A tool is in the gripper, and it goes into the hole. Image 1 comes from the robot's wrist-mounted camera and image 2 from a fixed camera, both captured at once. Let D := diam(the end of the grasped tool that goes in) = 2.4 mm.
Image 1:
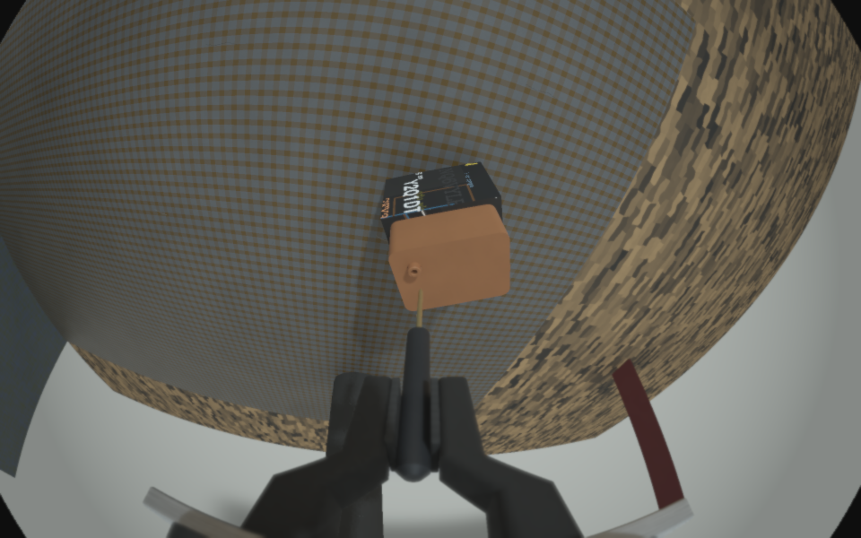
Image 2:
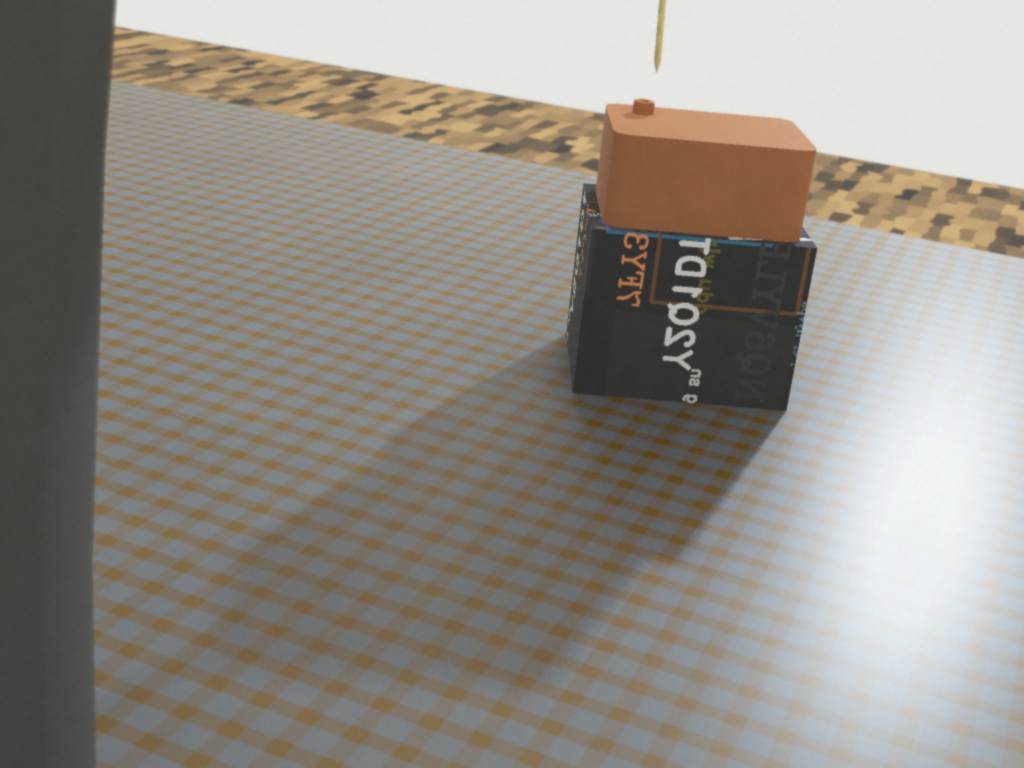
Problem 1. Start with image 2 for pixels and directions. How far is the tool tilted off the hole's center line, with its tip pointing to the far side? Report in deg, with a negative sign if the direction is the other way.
-16
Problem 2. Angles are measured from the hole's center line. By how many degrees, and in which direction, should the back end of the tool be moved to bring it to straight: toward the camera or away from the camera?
16°, toward the camera
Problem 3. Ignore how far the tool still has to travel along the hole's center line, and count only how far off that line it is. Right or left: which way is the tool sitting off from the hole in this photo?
right
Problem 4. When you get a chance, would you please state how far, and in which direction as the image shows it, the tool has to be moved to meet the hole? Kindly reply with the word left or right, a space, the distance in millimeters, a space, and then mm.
left 2.7 mm
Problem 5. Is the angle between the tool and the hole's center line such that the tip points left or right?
right
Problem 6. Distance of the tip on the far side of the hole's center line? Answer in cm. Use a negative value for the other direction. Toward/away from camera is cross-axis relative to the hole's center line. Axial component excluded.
-0.24
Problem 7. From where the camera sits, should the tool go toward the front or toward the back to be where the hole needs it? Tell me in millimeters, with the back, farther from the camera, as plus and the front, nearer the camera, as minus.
+2.4 mm
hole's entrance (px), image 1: (414, 272)
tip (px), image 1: (420, 288)
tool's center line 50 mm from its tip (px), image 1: (417, 355)
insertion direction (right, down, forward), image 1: [-0.07, -0.65, 0.75]
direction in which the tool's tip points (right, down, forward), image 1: [0.00, -0.42, 0.91]
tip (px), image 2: (656, 72)
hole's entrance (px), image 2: (644, 100)
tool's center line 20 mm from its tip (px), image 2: (661, 9)
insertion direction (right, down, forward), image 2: [-0.09, 0.91, 0.40]
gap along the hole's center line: 0.98 cm
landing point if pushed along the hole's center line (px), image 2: (652, 102)
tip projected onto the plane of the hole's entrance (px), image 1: (419, 275)
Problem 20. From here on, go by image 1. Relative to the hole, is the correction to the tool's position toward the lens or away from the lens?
Toward the lens
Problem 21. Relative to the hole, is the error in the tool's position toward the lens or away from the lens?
Away from the lens
